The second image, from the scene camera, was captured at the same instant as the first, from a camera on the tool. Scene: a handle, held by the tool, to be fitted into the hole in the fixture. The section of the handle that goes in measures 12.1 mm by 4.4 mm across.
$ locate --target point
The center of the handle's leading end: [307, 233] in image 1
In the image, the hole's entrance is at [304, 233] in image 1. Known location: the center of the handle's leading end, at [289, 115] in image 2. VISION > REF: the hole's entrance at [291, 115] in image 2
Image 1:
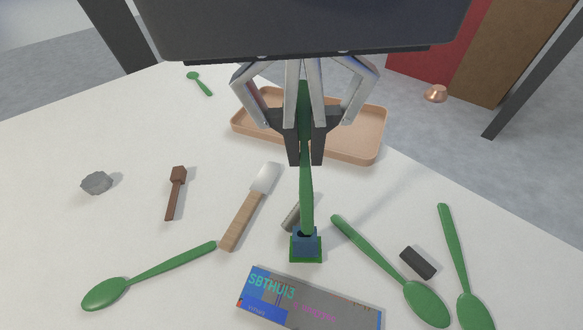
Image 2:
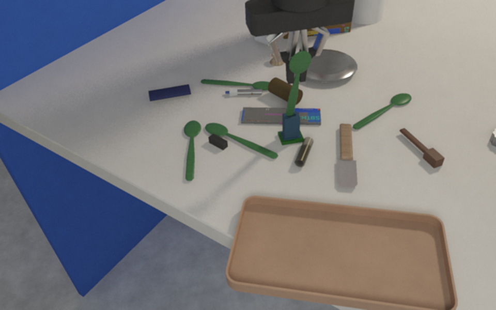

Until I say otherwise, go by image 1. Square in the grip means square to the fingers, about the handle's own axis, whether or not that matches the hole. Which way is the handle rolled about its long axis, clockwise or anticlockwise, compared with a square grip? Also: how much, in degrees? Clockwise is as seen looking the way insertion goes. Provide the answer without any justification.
5° clockwise
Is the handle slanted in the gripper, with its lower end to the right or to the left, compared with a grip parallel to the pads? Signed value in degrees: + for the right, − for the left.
0
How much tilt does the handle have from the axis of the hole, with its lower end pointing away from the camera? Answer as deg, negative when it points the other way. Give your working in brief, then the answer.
Lower end at [307, 233]
50 mm back along its center line: [306, 190]
If it were straight, that would be at [306, 207]
The difference has a component of 17.9 px further from the camera
At about 1.1 px/mm, that's 17.9 / 1.1 = 16.3 mm
Its top leans asin(16.3 / 50) = 19° that way, so its lower end points nearer to the camera
So: -19
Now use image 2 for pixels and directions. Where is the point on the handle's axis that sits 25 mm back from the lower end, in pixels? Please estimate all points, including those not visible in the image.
[291, 105]
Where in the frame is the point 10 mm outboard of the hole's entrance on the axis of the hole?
[291, 109]
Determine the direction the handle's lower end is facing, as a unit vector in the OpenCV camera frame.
[-0.04, 0.49, 0.87]
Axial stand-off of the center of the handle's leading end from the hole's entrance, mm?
0.7 mm
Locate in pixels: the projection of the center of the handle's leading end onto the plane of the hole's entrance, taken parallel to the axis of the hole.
[289, 115]
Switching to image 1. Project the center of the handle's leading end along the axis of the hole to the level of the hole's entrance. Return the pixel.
[307, 234]
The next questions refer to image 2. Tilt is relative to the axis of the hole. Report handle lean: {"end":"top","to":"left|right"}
{"end":"top","to":"right"}
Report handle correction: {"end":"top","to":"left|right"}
{"end":"top","to":"left"}
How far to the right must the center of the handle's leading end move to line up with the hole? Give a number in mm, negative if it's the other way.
2.9
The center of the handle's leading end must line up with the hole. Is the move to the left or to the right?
right
